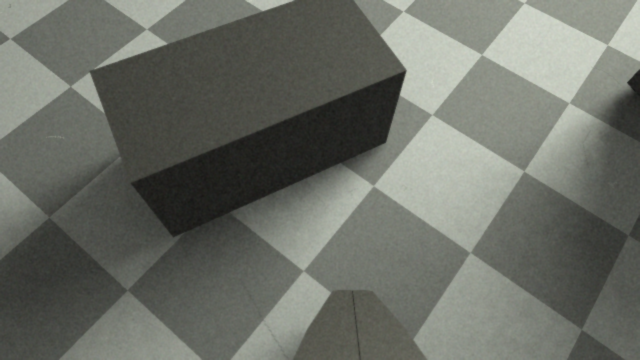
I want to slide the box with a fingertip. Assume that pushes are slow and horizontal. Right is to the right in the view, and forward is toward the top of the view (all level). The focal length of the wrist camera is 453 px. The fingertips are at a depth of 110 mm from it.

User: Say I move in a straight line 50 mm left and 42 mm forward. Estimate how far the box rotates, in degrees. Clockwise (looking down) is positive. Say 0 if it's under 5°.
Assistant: 33

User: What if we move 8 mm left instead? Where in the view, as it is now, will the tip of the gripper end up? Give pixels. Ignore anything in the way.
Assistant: (316, 300)
